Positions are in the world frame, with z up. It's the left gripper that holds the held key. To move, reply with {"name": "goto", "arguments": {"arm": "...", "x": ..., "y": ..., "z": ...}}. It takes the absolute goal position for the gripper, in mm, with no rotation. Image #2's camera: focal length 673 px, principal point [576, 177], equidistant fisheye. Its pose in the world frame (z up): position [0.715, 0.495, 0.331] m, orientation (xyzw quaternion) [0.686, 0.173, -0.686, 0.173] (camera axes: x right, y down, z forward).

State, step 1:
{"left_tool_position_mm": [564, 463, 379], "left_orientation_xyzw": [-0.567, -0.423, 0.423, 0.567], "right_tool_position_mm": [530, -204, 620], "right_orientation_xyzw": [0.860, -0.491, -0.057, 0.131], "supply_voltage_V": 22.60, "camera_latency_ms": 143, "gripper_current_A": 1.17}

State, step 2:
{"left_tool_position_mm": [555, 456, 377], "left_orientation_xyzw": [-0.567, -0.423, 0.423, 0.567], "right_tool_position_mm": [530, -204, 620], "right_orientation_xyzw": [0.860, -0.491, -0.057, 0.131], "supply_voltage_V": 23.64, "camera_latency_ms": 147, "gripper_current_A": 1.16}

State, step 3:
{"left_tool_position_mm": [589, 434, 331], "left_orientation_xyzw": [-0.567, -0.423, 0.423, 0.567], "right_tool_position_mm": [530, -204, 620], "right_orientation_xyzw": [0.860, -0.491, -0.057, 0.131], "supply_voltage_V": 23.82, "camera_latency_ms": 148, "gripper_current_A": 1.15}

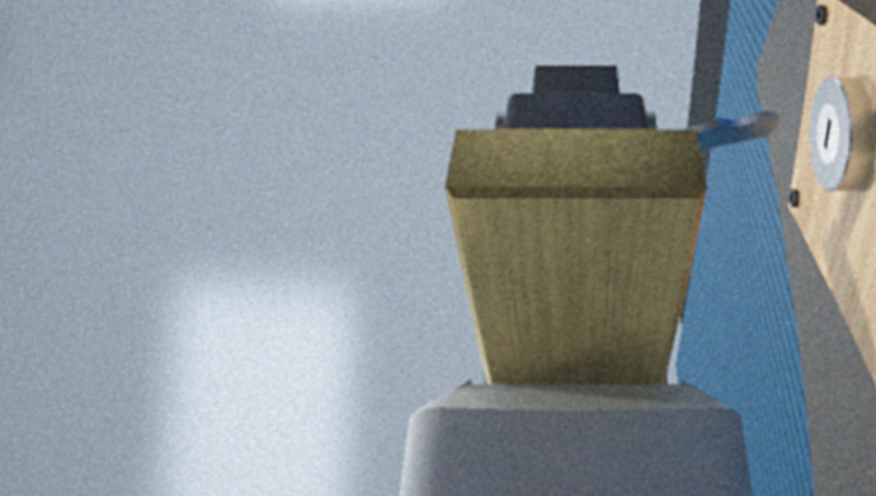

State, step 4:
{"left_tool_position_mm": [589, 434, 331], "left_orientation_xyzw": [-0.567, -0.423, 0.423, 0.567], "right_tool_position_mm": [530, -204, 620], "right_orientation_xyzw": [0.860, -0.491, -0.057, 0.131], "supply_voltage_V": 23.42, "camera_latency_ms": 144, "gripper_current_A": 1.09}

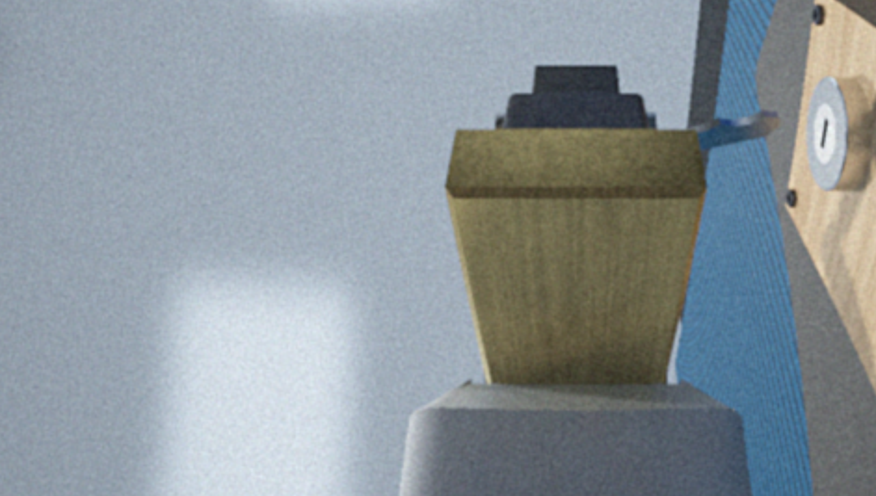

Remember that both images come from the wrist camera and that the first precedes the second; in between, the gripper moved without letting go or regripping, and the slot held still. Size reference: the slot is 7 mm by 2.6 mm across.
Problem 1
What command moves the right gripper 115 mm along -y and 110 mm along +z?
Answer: {"name": "goto", "arguments": {"arm": "right", "x": 530, "y": -319, "z": 730}}
